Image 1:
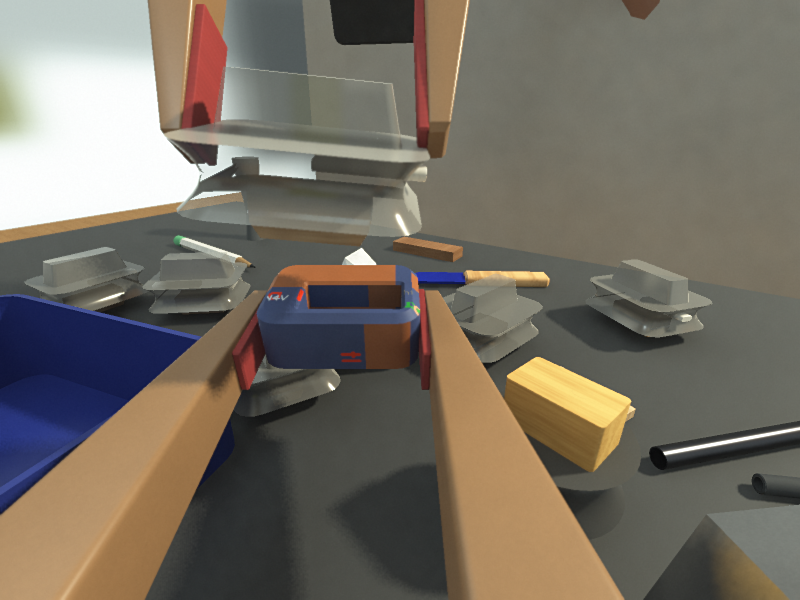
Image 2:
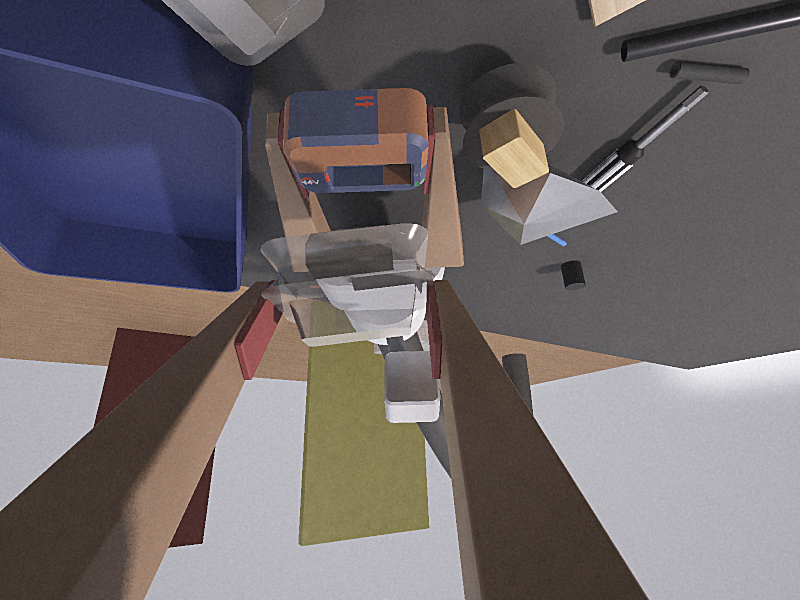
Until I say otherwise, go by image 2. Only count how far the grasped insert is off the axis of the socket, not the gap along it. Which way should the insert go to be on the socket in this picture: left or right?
right
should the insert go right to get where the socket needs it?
yes
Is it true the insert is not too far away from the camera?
No
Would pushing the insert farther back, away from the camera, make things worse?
Yes
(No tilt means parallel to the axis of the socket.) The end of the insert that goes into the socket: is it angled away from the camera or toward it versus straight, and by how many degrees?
Away from the camera, 4°
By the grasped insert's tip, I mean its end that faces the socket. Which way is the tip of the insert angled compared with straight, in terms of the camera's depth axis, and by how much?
Away from the camera, 4°
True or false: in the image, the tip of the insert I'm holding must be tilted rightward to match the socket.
True
